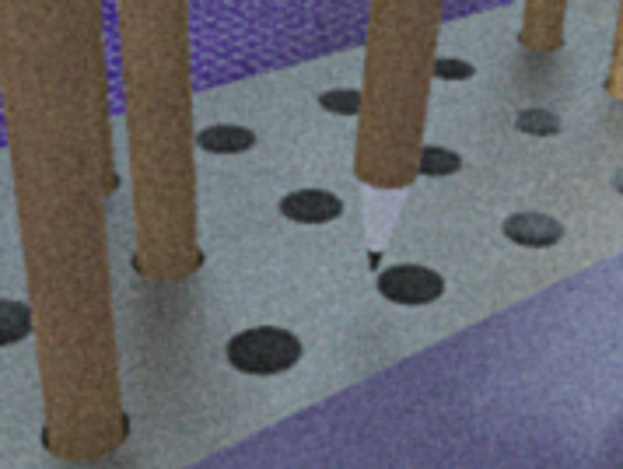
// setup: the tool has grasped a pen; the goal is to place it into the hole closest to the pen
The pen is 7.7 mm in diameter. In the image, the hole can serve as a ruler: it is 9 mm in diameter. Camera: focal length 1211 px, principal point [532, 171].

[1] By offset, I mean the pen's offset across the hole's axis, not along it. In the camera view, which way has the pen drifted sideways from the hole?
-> To the left
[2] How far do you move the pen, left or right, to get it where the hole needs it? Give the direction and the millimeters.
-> 4.9 mm right
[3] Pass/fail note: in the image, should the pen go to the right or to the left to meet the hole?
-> To the right
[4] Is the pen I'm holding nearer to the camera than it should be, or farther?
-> It's nearer than it should be.
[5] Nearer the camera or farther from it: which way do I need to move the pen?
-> Farther from it.
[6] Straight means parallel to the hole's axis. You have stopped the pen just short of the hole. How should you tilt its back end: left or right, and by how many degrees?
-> Left, 3°
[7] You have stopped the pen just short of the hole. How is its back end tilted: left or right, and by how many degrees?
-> Right, 3°
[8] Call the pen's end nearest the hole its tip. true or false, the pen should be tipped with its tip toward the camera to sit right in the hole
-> true
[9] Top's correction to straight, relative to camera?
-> 5° away from the camera.
